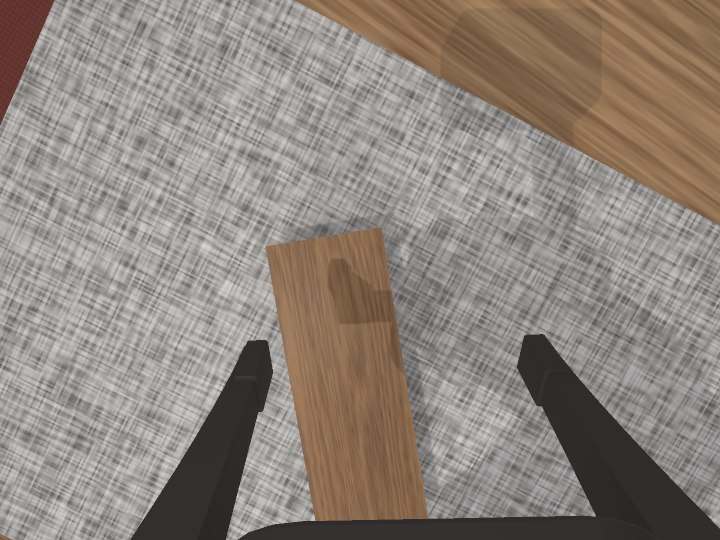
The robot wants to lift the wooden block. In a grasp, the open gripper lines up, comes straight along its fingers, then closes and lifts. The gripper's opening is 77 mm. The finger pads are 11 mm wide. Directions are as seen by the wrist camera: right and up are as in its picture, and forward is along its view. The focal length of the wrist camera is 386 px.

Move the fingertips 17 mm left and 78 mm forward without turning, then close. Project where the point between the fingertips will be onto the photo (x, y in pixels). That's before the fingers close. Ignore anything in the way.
(347, 321)

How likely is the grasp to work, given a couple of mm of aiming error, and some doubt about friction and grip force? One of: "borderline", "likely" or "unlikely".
unlikely

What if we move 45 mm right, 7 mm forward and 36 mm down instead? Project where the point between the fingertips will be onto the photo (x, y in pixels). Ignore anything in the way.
(530, 458)

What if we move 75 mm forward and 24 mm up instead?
(381, 274)

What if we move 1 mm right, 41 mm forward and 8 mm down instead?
(389, 350)

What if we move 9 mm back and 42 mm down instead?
(397, 505)

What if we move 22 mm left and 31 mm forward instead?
(331, 336)

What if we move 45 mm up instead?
(393, 208)

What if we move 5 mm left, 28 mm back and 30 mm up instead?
(383, 253)

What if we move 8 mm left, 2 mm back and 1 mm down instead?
(368, 357)
